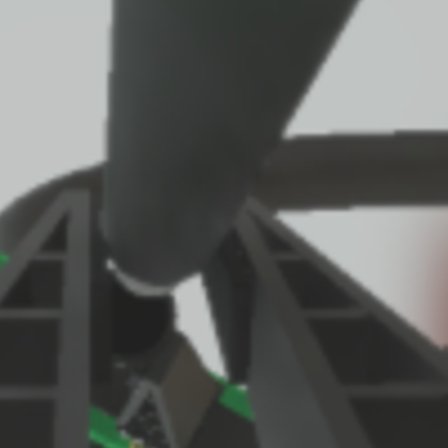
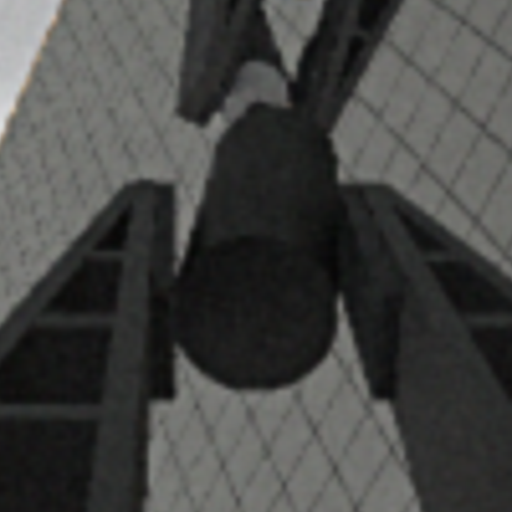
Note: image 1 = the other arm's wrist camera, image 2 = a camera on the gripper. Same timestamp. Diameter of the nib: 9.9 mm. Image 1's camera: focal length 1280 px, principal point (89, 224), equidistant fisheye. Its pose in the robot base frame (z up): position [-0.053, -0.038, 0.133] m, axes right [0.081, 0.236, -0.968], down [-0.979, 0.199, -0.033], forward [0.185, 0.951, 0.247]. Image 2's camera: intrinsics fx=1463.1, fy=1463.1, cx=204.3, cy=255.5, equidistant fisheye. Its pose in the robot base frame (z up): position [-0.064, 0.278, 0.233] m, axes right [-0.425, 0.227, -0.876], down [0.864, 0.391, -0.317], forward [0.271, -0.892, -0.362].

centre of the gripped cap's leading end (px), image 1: (128, 316)
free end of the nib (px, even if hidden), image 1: (147, 270)
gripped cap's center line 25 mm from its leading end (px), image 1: (113, 321)
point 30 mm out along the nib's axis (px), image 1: (138, 302)
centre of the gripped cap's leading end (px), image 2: (275, 166)
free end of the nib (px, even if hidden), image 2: (263, 137)
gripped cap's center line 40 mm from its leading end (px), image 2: (256, 300)
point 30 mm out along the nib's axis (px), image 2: (278, 200)
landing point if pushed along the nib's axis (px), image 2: (263, 115)
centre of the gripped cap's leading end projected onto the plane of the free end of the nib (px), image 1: (135, 290)
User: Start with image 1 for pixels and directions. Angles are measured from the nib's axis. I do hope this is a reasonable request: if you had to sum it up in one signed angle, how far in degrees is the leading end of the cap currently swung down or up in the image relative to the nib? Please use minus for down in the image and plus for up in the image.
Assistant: -5°
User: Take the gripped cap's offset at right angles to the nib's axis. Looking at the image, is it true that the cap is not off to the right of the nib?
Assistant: Yes
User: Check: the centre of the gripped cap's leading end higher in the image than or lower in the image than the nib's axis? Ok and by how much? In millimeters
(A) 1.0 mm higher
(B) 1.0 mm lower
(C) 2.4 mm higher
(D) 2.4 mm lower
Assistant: D
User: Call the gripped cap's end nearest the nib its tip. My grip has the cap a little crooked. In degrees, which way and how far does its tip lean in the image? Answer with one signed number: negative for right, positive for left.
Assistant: -4°
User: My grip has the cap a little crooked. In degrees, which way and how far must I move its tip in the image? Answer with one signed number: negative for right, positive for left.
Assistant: 4°
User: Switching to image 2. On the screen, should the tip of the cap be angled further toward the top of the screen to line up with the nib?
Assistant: No
